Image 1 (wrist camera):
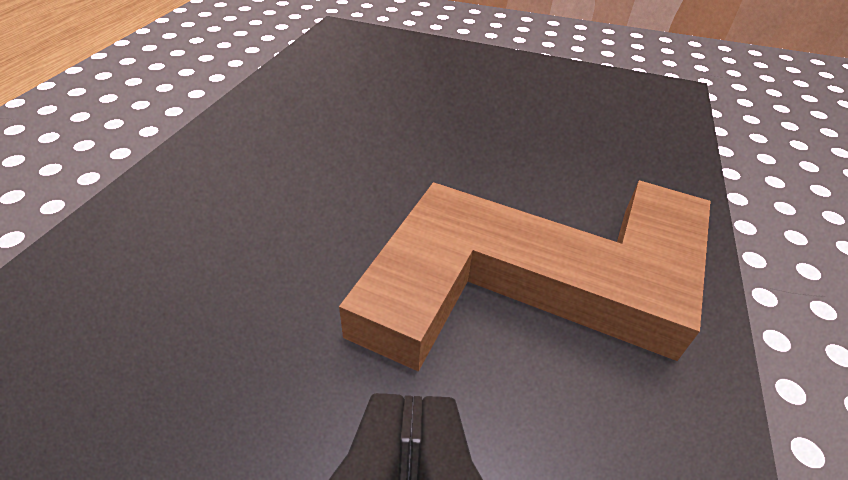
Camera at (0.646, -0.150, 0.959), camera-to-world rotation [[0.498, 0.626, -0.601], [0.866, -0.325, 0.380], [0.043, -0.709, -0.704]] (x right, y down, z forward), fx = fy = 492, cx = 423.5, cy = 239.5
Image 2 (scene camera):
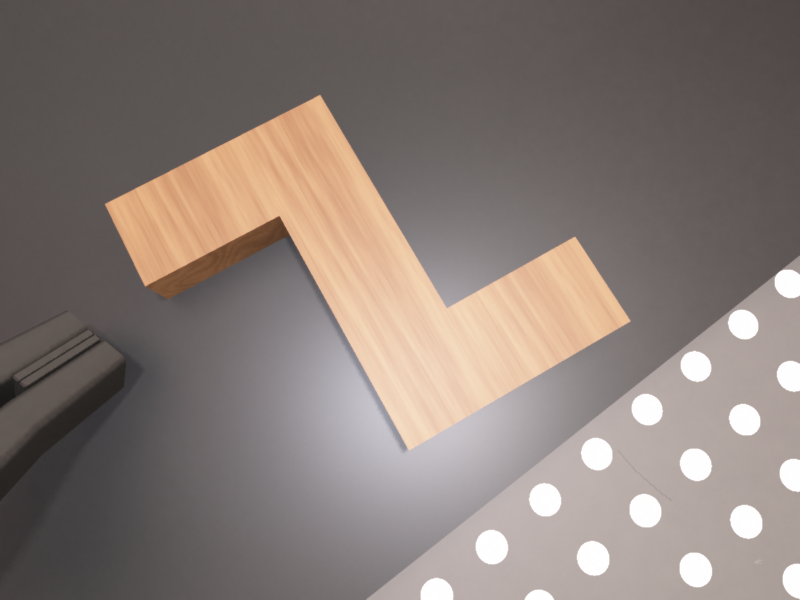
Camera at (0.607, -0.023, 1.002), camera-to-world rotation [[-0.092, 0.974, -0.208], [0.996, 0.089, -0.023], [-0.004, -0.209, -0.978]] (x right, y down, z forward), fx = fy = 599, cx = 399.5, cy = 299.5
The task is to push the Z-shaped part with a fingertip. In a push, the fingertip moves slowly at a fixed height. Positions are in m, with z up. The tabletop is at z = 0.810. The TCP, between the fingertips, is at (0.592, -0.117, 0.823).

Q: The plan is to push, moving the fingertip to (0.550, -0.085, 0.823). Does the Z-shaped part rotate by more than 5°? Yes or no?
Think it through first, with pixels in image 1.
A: The push goes from (411, 423) to (432, 283).
In image 1, it goes mostly up.
The center of mass is at (543, 263). Projected to the push's height, it's at (545, 256).
The push's line passes left of the center of mass.
Pushing up, left of the center of mass, turns it clockwise.
Answer: Yes

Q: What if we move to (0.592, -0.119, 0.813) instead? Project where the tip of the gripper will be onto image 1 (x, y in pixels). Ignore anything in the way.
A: (405, 440)

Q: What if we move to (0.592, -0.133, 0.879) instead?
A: (345, 331)

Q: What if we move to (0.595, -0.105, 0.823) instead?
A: (450, 411)

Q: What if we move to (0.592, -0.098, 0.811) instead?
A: (461, 413)
